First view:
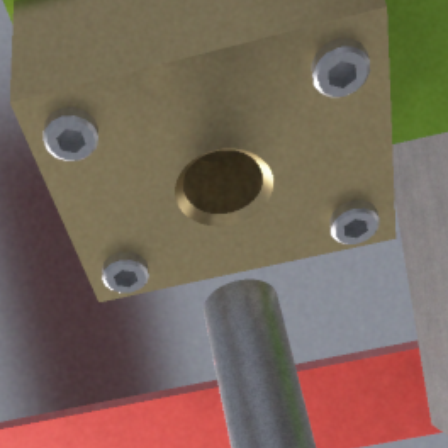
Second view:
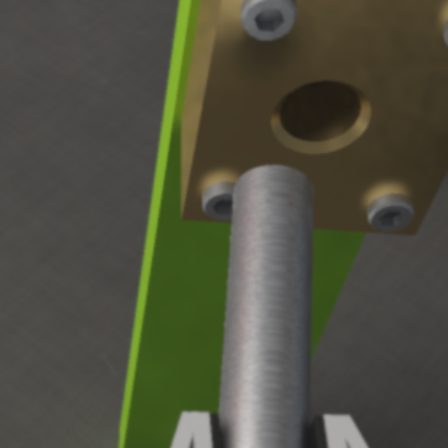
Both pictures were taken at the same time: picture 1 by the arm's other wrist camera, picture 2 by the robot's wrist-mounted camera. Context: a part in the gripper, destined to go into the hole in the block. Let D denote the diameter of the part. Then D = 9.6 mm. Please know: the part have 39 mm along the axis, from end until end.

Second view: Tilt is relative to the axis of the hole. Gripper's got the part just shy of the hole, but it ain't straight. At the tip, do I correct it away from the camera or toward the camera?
Away
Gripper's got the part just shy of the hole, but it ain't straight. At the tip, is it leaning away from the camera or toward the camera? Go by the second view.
Toward
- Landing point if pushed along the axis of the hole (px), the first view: [229, 228]
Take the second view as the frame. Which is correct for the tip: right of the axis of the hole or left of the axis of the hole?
Left
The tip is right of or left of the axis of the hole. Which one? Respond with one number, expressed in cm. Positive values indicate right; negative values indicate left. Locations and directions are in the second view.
-0.7
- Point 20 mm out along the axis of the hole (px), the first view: [240, 306]
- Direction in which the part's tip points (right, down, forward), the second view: [0.10, -0.88, 0.47]
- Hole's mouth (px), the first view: [223, 189]
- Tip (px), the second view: [273, 191]
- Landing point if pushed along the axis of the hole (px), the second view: [268, 111]
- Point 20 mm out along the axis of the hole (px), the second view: [333, 239]
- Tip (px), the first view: [240, 304]
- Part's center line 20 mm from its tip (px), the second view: [267, 333]
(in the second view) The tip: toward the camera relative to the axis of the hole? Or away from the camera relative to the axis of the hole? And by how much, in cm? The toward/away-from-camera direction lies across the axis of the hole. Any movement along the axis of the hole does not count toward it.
0.2 cm toward
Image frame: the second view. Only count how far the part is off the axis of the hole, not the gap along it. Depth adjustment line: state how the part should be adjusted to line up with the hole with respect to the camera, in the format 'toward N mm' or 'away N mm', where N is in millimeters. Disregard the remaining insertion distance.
away 2 mm
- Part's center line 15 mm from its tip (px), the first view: [263, 403]
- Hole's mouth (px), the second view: [320, 118]
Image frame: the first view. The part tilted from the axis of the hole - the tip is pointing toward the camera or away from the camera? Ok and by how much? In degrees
4 degrees toward
